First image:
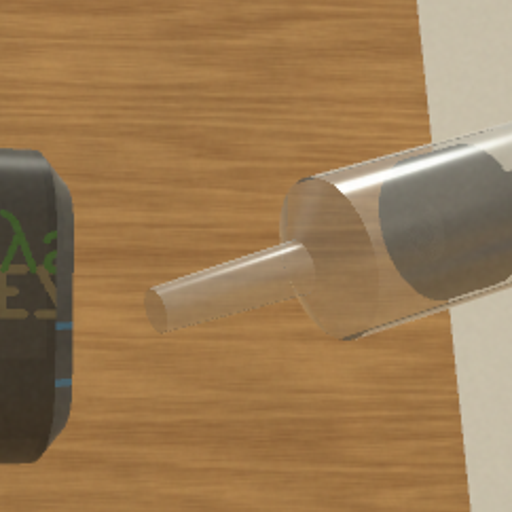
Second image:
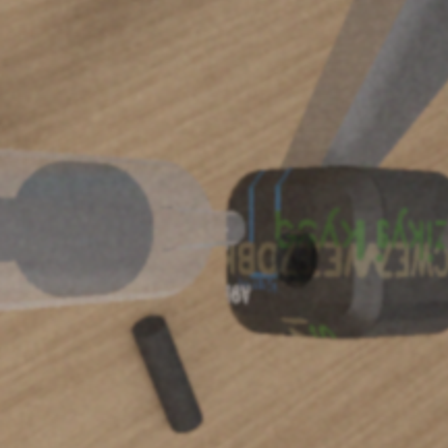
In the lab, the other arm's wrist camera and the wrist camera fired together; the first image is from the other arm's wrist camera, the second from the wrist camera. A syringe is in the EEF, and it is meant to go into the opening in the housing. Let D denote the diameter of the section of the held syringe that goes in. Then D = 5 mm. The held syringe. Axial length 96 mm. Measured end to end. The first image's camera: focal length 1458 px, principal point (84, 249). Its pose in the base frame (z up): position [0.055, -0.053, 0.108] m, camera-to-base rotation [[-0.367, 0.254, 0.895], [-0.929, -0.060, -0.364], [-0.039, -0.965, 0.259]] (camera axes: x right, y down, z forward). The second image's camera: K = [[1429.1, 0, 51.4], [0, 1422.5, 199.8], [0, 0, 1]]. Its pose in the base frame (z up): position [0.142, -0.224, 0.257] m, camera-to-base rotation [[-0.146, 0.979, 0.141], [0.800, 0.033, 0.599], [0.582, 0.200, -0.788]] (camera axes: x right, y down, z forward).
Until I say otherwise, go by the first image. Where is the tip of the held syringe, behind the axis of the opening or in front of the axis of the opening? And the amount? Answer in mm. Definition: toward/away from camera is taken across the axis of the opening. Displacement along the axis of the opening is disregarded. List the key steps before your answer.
The first image: tip at (155, 310), opening at (34, 291)
The second image: tip at (230, 228), opening at (294, 257)
Let g be the gap along the axis, d the offset away from the first image's camera, and s the offset downward in the first image
s ≈ 1.5 mm
In the first image it looks 10.4 mm out along the axis: 0.94 g - 0.34 d = 10.4
In the second image it looks -3.6 mm across the axis (down is positive): 1.0 d - 0.01 s = -3.6
Solving: g = 9.8 mm, d = -3.6 mm
Final answer: in front, 3.6 mm
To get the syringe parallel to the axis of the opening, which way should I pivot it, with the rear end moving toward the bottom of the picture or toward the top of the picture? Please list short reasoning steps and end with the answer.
Tip at (155, 310)
30 mm back along its center line: (434, 226)
If it were straight, that would be at (447, 313)
The difference has a component of 86.6 px toward the top of the picture
At about 10.68 px/mm, that's 86.6 / 10.68 = 8.1 mm
Its rear end leans asin(8.1 / 30) = 16° that way, so its tip points toward the bottom of the picture
Final answer: down
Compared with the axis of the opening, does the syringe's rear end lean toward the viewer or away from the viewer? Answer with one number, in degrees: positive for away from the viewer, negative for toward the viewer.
+1
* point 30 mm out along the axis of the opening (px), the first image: (336, 295)
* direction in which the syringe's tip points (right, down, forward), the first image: [-0.89, 0.25, -0.39]
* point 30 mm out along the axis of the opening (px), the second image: (111, 258)
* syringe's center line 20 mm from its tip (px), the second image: (142, 228)
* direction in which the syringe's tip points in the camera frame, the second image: [0.58, 0.01, 0.82]
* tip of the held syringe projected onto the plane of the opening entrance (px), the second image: (285, 229)
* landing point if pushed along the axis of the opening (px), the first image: (49, 310)
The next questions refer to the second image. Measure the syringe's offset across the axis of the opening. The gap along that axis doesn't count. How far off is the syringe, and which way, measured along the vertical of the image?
3.6 mm toward the top
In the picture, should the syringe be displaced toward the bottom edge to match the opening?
Yes
